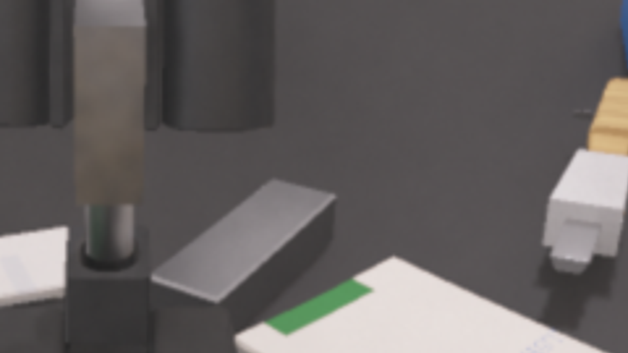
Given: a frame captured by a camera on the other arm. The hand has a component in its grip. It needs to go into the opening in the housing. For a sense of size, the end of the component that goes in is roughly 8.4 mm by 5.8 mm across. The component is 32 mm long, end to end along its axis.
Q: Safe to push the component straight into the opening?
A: Yes. It's lined up and straight, so guide it straight in.

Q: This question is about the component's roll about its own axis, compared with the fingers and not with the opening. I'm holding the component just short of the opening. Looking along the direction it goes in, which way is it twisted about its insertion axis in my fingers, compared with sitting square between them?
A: Counterclockwise

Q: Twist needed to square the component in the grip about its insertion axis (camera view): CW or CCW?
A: CW

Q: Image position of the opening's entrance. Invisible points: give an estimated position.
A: [107, 250]

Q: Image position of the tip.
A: [109, 246]

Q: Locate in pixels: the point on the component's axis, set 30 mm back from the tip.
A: [109, 25]

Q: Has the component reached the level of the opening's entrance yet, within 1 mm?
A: Yes

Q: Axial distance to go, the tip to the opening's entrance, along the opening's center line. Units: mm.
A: 0.6 mm

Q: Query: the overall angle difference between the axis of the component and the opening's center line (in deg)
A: 0°

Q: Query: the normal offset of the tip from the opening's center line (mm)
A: 0.2 mm
